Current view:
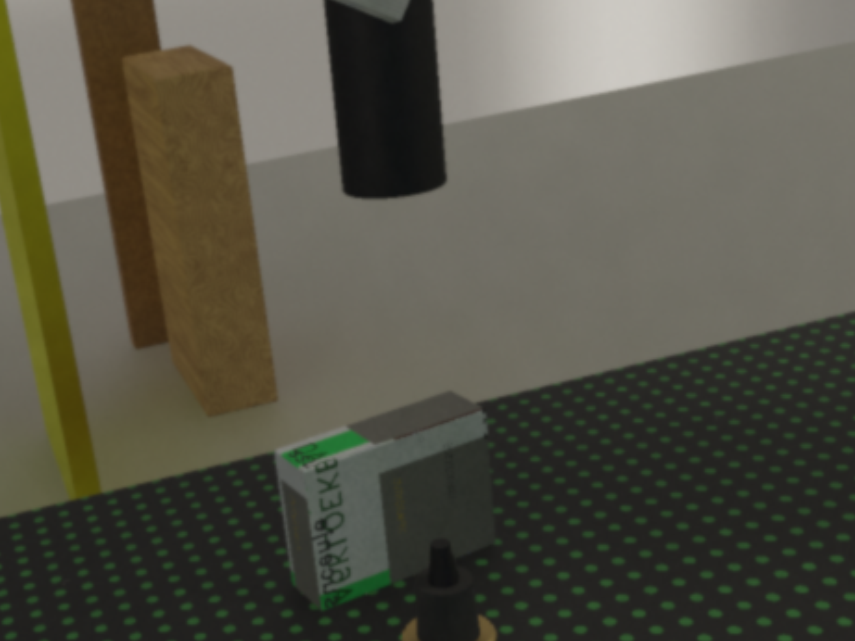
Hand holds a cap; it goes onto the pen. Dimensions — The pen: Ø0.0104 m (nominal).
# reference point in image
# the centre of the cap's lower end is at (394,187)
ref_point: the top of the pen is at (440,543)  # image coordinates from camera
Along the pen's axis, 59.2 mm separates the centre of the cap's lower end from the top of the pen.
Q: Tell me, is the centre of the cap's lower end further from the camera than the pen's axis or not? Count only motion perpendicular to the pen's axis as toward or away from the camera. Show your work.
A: Leading end at (394,187), pen at (440,543)
Gap along the axis ≈ 59.2 mm
Pushed straight on, it lands at (428,539)
Its miss has a component of 4.2 px further from the camera
Scale that way ≈ 3.15 px/mm
Offset = 4.2 / 3.15 = 1.3 mm
Final answer: yes
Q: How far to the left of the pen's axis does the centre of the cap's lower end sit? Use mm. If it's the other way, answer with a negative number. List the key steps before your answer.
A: Leading end at (394,187), pen at (440,543)
Gap along the axis ≈ 59.2 mm
Pushed straight on, it lands at (428,539)
Its miss has a component of 11.4 px to the left
Scale that way ≈ 6.27 px/mm
Offset = 11.4 / 6.27 = 1.8 mm
Final answer: 1.8
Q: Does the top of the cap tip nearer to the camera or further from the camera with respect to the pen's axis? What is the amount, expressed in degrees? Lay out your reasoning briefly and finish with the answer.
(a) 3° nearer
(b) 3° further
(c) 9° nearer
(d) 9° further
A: If it were straight, the cap would be seen about 75° from end-on
It's seen about 78° from end-on
Its top leans 78 - 75 = 3° further from the camera, so its leading end points nearer to the camera
Final answer: b
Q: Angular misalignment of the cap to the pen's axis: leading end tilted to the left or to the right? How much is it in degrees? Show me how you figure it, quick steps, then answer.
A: Leading end at (394,187)
20 mm back along its center line: (382,48)
If it were straight, that would be at (381,49)
The difference has a component of 1.0 px to the right
At about 7.18 px/mm, that's 1.0 / 7.18 = 0.1 mm
Its top leans asin(0.1 / 20) = 0° that way
Final answer: 0°
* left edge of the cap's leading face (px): (342,192)
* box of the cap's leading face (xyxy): [342, 175, 446, 199]
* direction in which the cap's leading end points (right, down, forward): [0.13, 0.94, 0.31]
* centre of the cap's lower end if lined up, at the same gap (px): (407,188)
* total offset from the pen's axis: 2.3 mm
